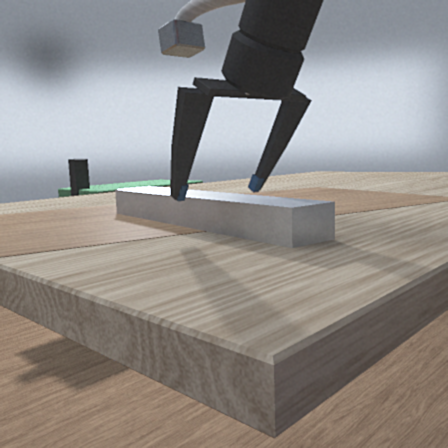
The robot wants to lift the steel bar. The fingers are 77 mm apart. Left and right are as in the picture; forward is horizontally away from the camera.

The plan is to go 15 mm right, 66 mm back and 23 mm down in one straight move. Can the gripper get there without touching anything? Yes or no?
No
